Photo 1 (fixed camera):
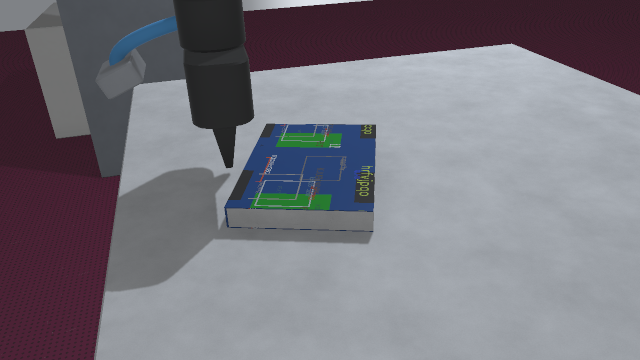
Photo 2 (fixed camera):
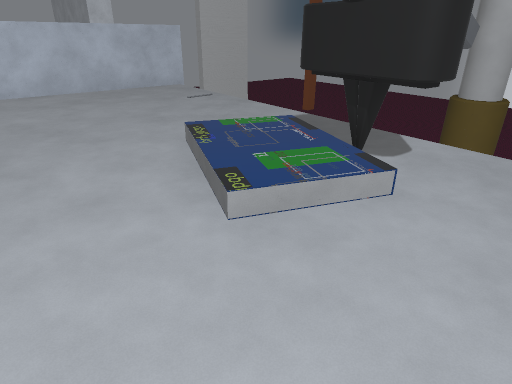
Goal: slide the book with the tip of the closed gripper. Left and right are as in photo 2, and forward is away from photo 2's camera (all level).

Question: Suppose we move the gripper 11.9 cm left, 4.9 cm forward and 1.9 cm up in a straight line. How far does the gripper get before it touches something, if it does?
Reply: About 2.7 cm
